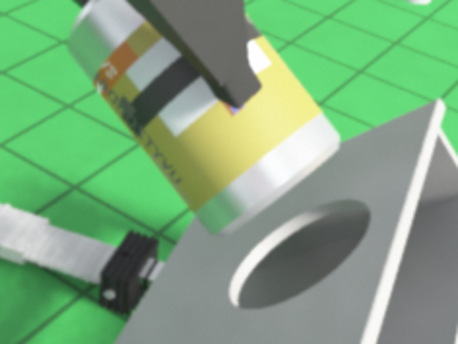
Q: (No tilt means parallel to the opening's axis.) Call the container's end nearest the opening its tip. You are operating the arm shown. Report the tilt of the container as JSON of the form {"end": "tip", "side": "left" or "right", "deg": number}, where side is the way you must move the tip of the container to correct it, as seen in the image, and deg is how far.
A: {"end": "tip", "side": "left", "deg": 2}
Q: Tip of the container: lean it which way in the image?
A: Left
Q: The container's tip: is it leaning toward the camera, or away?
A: toward
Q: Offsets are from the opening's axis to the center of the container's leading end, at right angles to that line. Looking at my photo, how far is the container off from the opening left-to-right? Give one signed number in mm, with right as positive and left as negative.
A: +5 mm
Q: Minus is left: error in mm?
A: 5 mm
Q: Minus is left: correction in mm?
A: -5 mm
